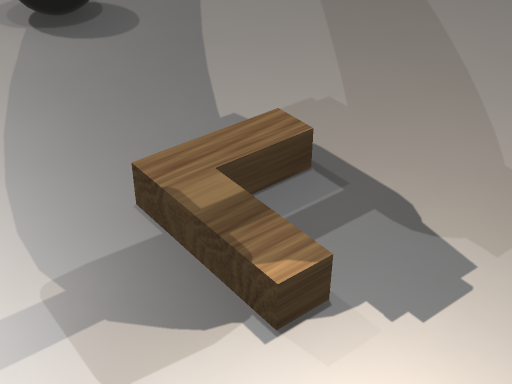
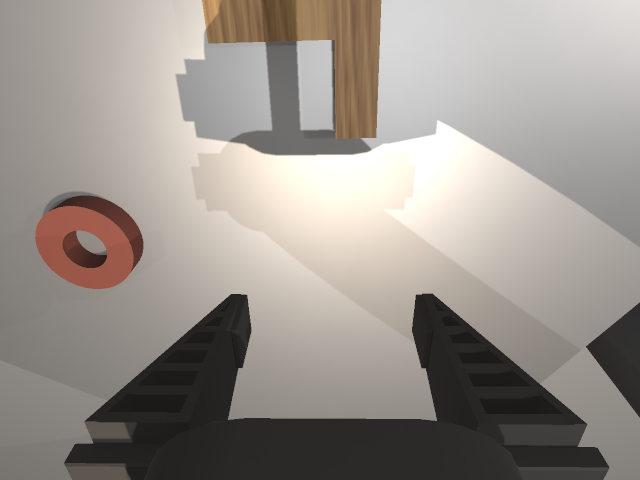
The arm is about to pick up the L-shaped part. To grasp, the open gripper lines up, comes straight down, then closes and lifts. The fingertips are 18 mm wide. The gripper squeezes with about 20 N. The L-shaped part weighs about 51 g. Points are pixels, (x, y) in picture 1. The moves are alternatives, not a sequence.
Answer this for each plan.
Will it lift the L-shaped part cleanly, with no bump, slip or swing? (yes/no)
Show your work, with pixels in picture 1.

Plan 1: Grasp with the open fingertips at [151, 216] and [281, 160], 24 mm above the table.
Way in: clear.
Between the pads: nothing. They close 2 mm short of it.
Answer: no

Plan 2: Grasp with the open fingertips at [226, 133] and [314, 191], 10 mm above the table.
Way in: clear.
The fingers overlap it by 12 mm from their tips.
Width at the pads: 26 mm
Once gripped, the pads press on it head-on.
Weight: about 51 g
Center of mass: [233, 198], 39 mm horizontally from the middle of where it's gripped
The pads can hold that.
Answer: yes

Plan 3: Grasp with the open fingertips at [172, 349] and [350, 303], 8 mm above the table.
Way in: clear.
The fingers overlap it by 14 mm from their tips.
They only catch its edge, so the first finger pushes it aside.
Answer: no

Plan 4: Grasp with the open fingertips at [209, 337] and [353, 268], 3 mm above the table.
Way in: clear.
The fingers overlap it by 19 mm from their tips.
Width at the pads: 25 mm
Once gripped, the pads press on it head-on.
Weight: about 51 g
Center of mass: [233, 198], 58 mm horizontally from the middle of where it's gripped
The pads can hold that.
Answer: yes

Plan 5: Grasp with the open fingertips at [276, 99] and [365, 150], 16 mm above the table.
Way in: clear.
Between the pads: nothing. They close 3 mm to the side of it.
Answer: no
